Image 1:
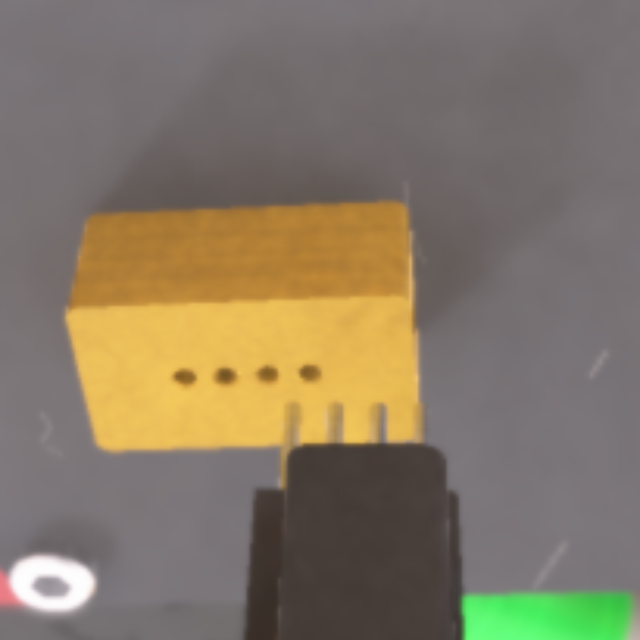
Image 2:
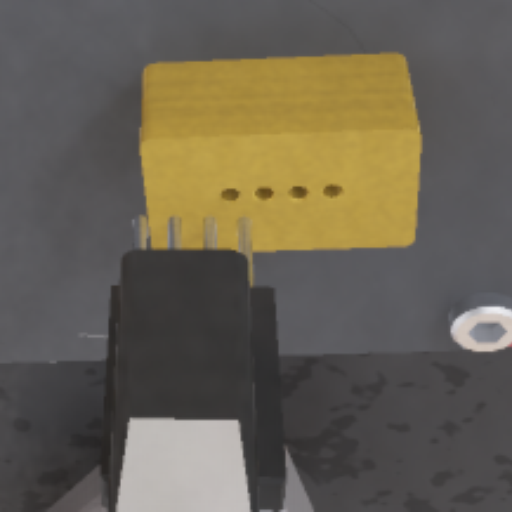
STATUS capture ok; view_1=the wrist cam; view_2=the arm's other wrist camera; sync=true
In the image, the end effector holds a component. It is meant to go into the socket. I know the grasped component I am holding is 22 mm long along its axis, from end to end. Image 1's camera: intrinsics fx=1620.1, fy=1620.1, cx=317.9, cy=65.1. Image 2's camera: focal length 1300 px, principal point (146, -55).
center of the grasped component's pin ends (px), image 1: (357, 407)
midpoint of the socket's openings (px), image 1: (247, 376)
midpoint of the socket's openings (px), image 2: (281, 194)
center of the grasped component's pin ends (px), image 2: (192, 220)
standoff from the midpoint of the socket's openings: 2.5 mm
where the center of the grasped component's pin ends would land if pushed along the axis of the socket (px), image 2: (192, 195)
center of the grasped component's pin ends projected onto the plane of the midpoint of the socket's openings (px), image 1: (357, 376)
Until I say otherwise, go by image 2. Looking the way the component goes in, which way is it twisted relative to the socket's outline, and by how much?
Clockwise, 4°
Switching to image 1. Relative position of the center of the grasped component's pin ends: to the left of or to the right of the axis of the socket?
right
